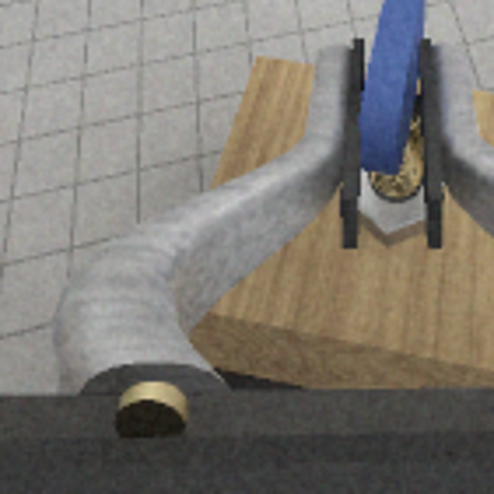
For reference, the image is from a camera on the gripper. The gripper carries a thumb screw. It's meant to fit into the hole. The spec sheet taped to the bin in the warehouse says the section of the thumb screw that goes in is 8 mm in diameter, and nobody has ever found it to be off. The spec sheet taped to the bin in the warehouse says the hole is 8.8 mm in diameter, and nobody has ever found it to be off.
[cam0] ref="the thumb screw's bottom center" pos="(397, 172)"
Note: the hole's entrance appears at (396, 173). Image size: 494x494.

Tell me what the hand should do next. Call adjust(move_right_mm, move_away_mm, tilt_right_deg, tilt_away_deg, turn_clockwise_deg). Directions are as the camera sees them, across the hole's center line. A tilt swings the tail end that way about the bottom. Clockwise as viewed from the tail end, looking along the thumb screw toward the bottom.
adjust(-0.1, 0.0, 0, 0, 0)
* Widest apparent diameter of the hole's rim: 57 px
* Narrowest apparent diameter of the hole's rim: 57 px
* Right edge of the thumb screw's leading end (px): (421, 171)
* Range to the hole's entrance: 13.6 cm
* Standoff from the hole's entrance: 0.6 mm
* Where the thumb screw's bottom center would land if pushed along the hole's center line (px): (397, 174)
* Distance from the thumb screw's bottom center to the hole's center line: 0.1 mm
